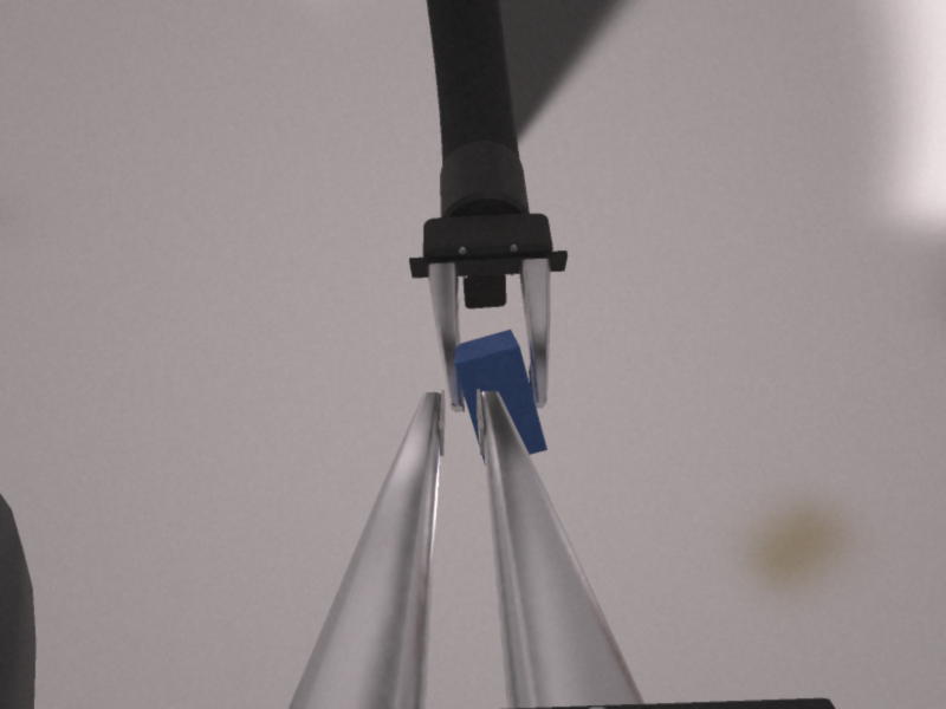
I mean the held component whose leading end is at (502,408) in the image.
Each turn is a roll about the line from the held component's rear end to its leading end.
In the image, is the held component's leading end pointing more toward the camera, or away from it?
toward
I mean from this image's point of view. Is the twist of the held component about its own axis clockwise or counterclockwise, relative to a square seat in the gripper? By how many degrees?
counterclockwise, 13°
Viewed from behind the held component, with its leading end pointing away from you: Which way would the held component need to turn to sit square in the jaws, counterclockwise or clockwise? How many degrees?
counterclockwise, 13°
